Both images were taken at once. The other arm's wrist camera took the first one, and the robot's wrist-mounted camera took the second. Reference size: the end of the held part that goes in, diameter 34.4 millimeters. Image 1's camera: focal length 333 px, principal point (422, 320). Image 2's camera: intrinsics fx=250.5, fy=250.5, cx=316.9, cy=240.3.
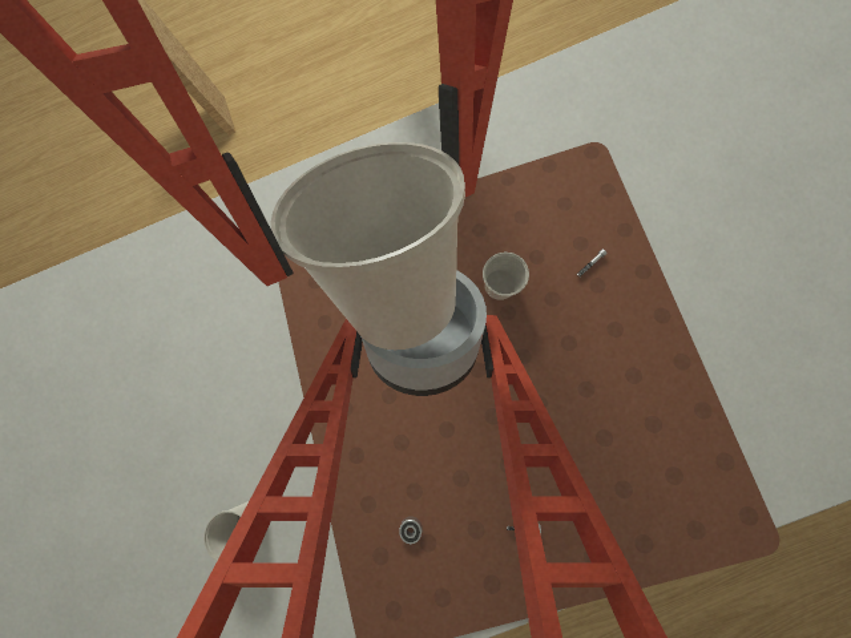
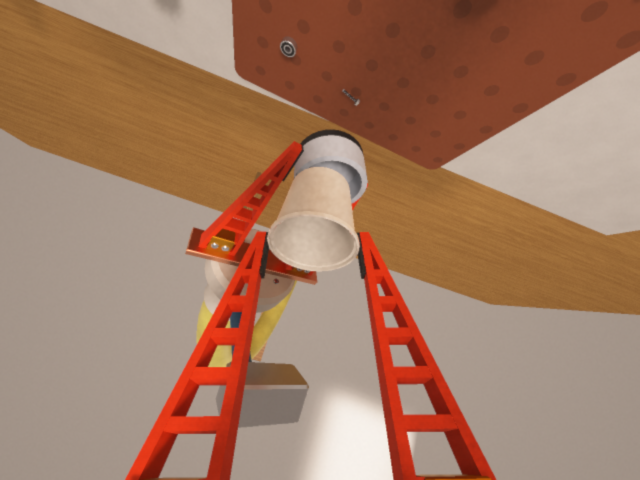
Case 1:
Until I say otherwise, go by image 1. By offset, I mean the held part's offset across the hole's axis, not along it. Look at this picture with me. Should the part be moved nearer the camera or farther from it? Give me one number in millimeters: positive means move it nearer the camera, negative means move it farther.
-1.7 mm

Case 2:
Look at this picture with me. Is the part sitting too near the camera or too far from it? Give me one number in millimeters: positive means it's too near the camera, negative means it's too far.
+1.7 mm

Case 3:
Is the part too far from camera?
No

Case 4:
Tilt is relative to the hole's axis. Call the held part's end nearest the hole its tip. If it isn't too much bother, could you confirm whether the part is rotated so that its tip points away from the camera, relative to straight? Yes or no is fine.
No

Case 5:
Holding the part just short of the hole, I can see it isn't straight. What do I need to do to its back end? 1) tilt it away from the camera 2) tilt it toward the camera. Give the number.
2

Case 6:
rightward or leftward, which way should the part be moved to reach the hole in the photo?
rightward

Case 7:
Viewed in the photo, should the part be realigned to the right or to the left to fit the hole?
Right

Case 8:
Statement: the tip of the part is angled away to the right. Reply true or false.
true

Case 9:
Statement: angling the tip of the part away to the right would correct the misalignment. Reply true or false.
false

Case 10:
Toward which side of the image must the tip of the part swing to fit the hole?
Left
